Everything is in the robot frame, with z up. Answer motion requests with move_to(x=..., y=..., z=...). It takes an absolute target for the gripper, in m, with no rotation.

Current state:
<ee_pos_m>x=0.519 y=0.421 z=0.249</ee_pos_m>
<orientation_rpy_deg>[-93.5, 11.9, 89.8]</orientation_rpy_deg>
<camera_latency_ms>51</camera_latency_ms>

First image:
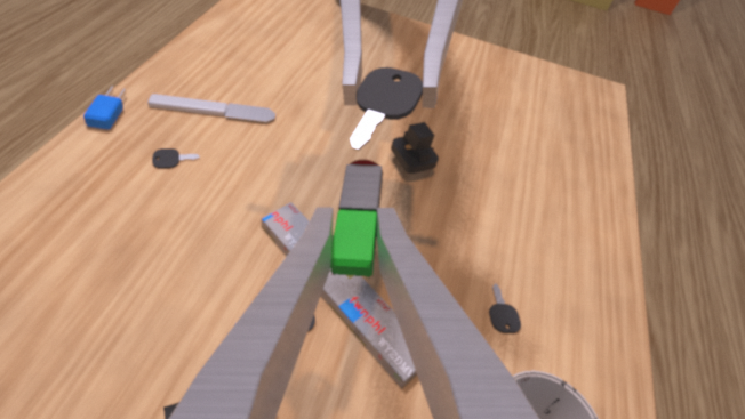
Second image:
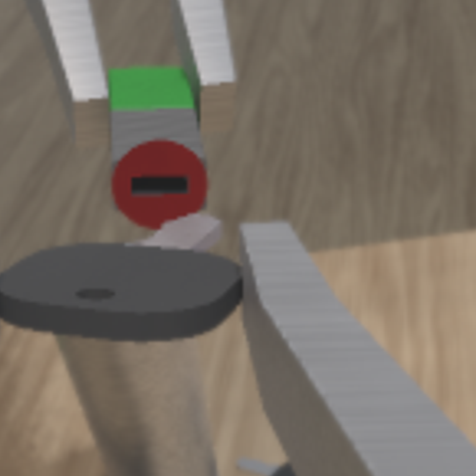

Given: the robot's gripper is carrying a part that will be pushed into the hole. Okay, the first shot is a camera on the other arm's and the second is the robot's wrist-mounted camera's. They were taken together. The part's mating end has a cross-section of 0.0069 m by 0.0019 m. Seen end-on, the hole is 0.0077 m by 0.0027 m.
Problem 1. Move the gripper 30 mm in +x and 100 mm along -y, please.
move_to(x=0.549, y=0.321, z=0.249)
